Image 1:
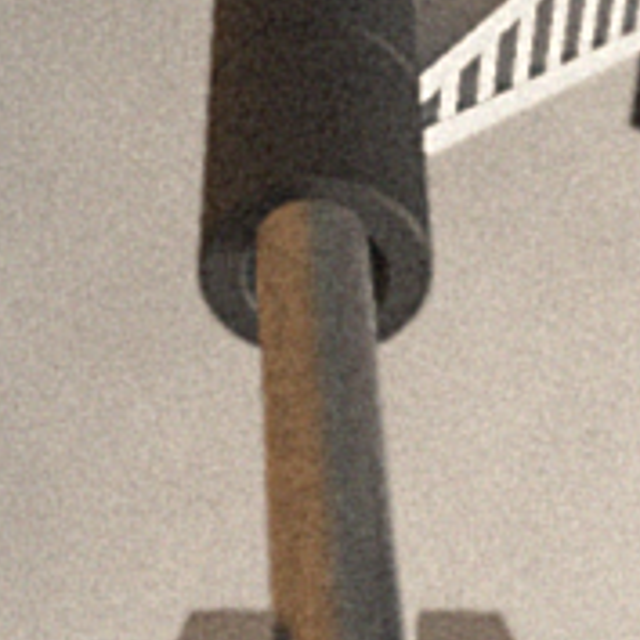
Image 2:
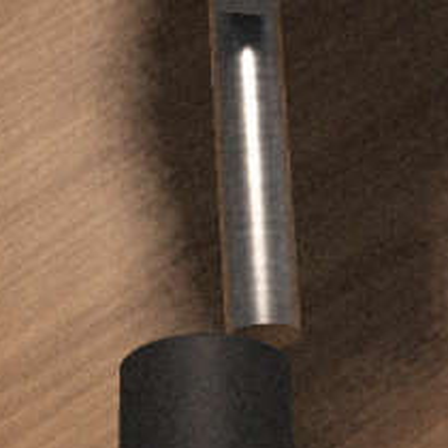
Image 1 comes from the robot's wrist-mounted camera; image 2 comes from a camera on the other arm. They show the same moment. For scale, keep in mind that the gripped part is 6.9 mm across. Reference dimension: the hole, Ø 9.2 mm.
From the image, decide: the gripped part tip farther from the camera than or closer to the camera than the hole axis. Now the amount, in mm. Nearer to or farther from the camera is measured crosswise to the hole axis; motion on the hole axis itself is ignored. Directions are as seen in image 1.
closer, 5.3 mm

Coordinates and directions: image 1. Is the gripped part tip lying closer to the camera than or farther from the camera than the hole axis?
closer
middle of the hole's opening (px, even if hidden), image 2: [205, 366]

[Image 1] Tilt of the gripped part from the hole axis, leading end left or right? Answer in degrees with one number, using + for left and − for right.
2

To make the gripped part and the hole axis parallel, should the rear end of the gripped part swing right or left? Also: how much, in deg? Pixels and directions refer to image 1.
left, 2°
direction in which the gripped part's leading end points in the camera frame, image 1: [-0.05, -0.76, 0.65]
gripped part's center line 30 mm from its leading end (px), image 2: [246, 45]
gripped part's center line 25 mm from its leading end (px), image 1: [332, 558]

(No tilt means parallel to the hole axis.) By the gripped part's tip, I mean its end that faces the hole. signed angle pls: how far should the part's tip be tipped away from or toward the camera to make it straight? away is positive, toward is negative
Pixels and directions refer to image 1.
+2°
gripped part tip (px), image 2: [263, 337]
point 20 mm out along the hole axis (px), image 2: [204, 169]
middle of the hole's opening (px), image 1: [315, 277]
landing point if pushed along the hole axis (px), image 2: [264, 368]
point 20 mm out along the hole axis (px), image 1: [317, 503]
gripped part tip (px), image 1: [311, 242]
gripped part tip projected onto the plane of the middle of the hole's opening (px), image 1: [311, 212]
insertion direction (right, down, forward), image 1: [-0.01, -0.73, 0.68]

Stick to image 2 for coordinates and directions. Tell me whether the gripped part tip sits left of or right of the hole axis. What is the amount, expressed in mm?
right, 5.3 mm

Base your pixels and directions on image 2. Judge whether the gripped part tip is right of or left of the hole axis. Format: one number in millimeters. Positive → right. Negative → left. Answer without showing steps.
5.3
